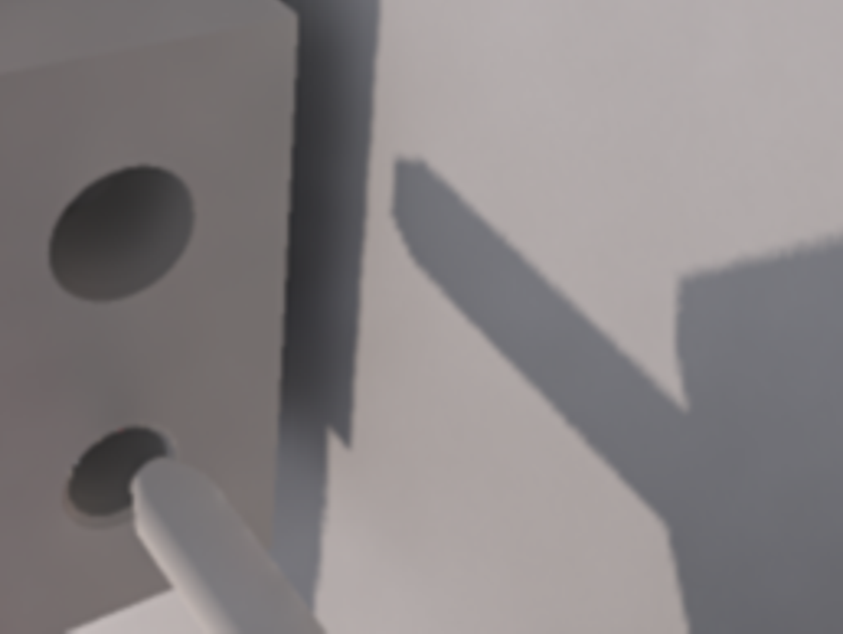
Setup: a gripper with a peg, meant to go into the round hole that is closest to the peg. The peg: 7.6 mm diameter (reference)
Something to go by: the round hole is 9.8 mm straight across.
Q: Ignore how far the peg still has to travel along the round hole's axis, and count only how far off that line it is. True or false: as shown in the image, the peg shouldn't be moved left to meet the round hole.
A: False

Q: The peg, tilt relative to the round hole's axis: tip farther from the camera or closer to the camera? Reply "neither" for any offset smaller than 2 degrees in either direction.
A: neither

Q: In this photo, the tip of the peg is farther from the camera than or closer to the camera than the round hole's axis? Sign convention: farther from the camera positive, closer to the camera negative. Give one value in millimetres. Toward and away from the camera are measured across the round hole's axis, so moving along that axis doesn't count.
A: -1.9

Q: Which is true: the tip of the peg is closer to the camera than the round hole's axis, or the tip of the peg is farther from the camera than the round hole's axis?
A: closer
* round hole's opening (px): [121, 476]
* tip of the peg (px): [154, 478]
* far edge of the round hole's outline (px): [141, 506]
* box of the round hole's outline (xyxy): [71, 431, 169, 521]
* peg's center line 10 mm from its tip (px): [202, 544]
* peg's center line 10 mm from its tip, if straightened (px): [199, 545]
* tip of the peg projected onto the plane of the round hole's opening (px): [135, 448]
